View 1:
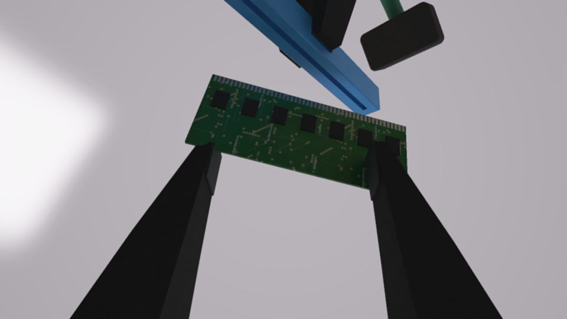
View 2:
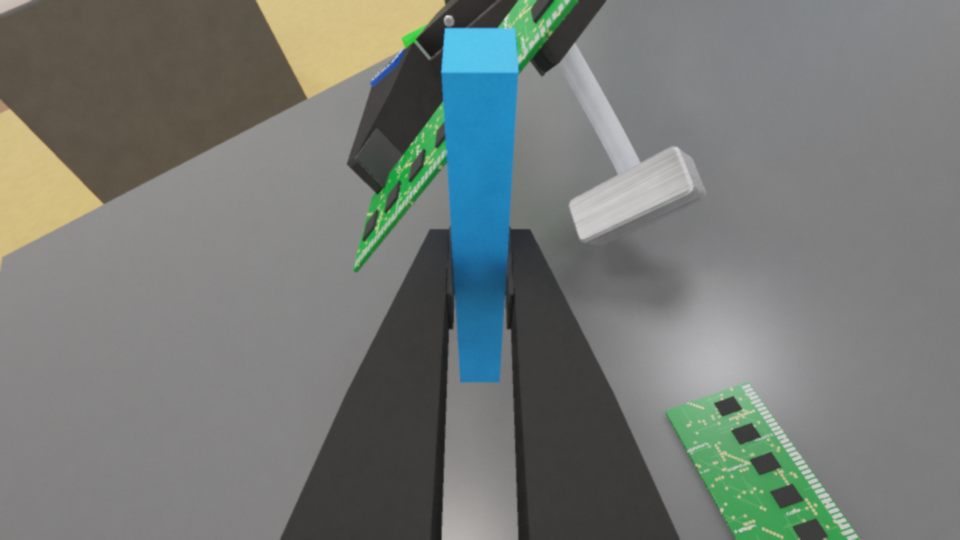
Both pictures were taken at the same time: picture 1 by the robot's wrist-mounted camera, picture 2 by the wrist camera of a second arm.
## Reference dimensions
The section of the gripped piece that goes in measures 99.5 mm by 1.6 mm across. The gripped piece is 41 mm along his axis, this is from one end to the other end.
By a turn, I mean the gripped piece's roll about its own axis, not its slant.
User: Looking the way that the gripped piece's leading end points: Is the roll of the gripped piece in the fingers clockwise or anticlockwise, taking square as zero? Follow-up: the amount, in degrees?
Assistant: clockwise, 12°

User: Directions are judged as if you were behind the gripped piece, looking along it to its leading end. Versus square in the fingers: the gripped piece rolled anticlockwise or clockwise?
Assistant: clockwise
